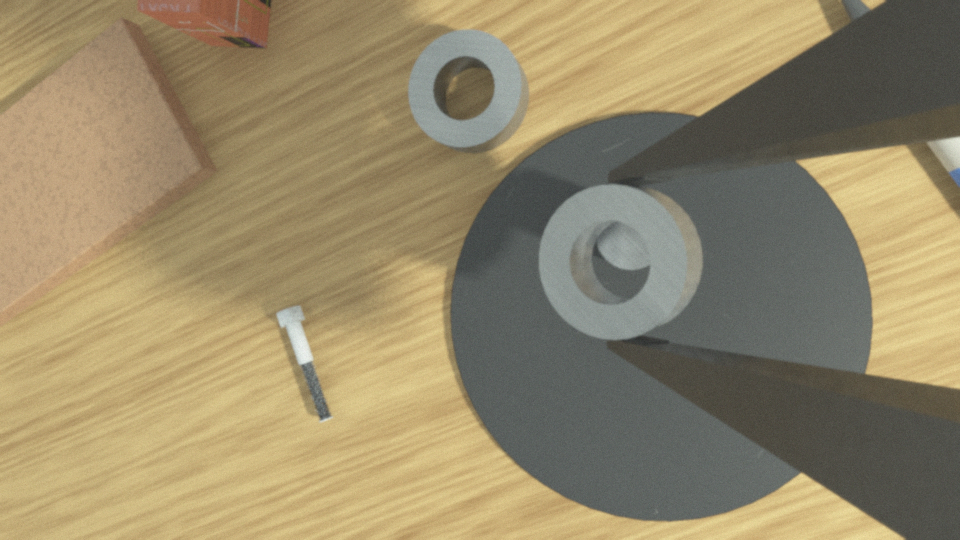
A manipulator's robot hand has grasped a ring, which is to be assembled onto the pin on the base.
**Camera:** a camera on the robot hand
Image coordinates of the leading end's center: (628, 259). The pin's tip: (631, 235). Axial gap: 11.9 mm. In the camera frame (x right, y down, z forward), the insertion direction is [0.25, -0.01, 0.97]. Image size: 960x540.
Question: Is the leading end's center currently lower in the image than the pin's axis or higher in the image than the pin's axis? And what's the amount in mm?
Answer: Lower, 6.0 mm

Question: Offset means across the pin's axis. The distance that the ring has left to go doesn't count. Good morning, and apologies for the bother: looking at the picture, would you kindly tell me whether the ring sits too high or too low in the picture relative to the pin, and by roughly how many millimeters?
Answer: Too low, by 6.0 mm

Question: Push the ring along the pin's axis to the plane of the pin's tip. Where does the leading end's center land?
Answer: (630, 259)

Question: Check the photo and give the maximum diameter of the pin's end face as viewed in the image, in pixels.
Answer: 71 px

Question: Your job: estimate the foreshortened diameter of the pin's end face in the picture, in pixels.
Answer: 69 px

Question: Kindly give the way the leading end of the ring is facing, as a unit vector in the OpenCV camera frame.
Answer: [0.52, -0.07, 0.85]

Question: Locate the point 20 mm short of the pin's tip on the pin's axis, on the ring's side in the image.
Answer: (627, 232)

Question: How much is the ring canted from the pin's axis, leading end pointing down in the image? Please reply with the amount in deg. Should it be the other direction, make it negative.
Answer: -4

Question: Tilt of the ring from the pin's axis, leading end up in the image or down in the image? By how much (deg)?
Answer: Up, 4°

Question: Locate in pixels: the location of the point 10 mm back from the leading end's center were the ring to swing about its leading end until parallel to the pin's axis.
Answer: (626, 258)

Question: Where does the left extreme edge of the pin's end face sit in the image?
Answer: (595, 235)

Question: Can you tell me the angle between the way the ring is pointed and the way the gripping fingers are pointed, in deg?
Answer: 52°

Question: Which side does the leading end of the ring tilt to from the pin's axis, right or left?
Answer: Right

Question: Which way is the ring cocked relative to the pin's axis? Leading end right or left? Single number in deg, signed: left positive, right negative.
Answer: -17

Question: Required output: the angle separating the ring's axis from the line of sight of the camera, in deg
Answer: 20°
